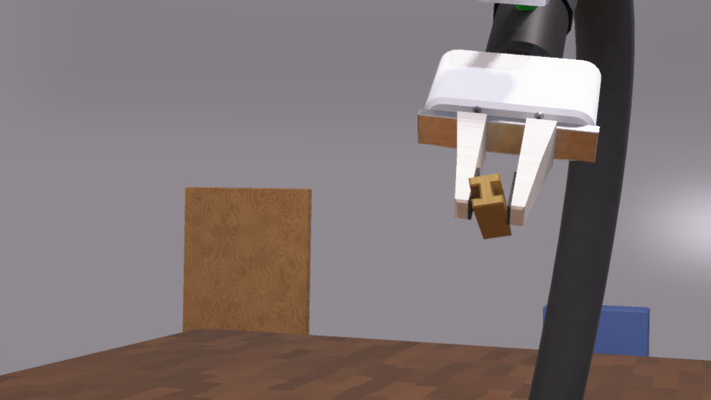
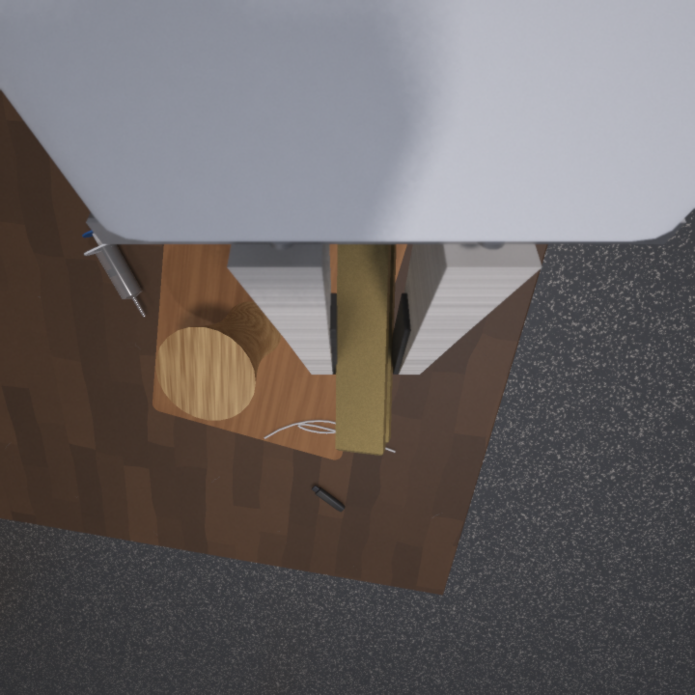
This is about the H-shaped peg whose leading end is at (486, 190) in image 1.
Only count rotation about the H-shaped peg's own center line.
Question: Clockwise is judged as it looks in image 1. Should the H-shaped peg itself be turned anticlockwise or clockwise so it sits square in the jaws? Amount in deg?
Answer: clockwise, 16°
